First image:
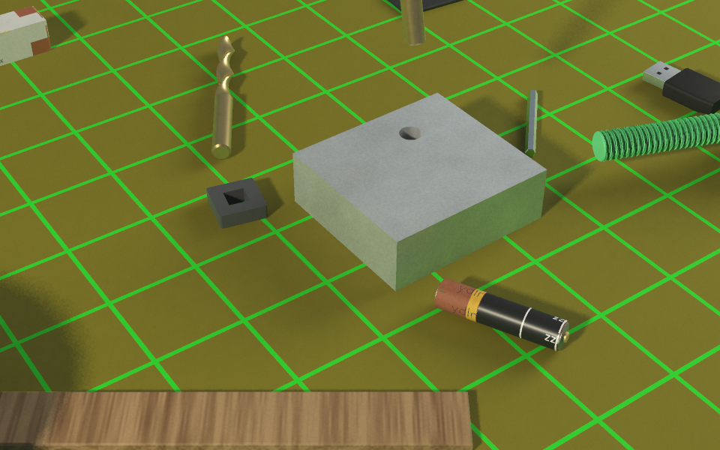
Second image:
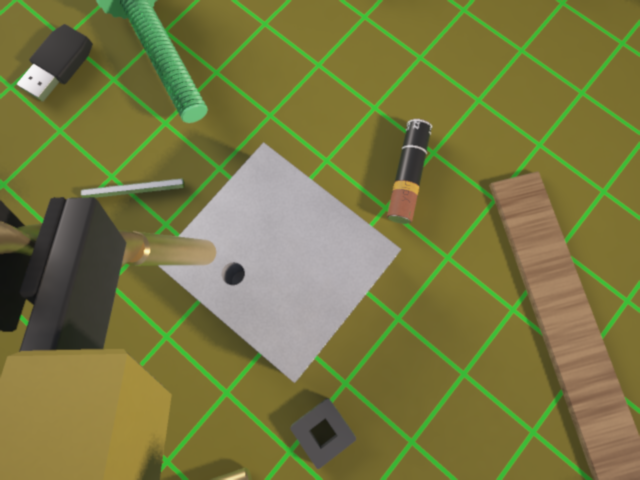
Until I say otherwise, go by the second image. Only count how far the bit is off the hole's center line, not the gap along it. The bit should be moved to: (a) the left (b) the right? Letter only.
b
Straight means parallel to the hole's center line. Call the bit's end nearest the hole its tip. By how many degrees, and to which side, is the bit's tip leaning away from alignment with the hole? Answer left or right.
11 degrees, right
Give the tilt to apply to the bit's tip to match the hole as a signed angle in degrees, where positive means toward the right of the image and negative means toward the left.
-11°
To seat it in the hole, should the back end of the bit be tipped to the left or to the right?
right
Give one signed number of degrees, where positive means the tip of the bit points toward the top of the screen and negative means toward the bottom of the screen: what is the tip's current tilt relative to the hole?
10
